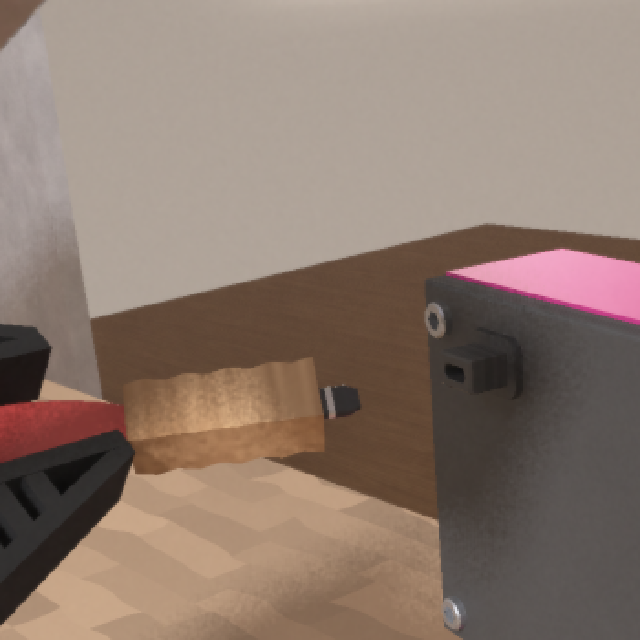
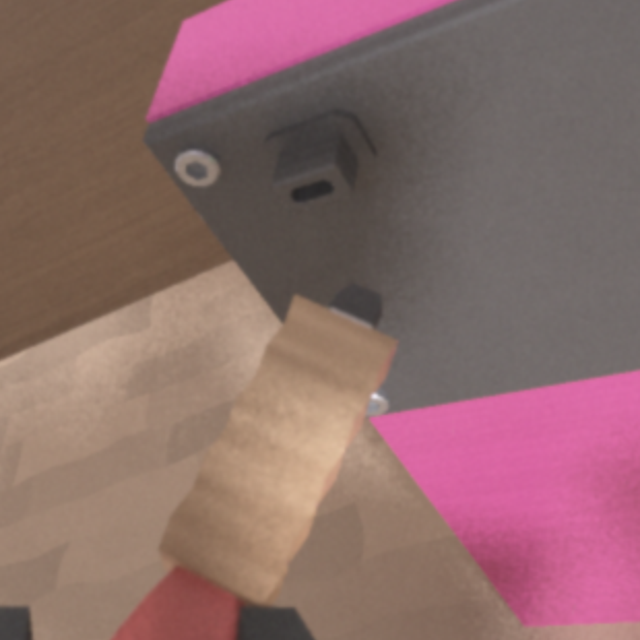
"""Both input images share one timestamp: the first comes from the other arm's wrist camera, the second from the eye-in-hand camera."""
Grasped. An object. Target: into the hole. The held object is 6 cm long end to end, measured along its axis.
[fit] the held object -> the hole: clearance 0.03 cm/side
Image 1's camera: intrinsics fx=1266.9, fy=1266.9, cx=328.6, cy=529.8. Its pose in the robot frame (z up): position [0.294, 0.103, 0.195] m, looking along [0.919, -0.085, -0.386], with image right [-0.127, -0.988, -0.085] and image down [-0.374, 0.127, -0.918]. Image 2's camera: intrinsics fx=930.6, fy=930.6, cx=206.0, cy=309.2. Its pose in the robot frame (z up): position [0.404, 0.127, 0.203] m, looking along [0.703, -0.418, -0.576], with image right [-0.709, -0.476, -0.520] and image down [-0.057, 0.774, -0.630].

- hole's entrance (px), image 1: (454,373)
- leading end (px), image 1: (359,398)
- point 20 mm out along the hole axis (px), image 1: (335,401)
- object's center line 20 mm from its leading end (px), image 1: (210,418)
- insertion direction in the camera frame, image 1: [0.88, -0.25, 0.40]
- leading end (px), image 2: (365,291)
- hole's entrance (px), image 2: (311,192)
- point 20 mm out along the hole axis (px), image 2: (288,321)
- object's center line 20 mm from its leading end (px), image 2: (270,473)
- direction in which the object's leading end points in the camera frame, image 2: [0.48, -0.79, 0.40]
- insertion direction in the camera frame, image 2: [0.20, -0.74, 0.64]
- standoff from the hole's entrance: 0.0217 m
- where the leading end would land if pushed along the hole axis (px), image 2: (382,145)
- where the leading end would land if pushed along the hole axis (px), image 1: (493,366)

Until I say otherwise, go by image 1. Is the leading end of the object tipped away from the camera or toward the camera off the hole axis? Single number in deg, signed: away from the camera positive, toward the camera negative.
-20.8

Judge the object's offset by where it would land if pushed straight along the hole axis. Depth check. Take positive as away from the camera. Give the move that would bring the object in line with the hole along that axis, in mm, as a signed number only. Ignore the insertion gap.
+10.7

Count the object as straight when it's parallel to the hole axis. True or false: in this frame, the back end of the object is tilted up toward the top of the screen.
True

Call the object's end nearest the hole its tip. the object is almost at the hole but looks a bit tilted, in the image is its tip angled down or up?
its tip is angled down.

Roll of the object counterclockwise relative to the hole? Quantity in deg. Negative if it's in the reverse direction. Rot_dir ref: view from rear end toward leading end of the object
-34.8

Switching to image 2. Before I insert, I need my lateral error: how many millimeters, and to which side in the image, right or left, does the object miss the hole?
7.0 mm, right

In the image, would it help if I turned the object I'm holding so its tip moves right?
No
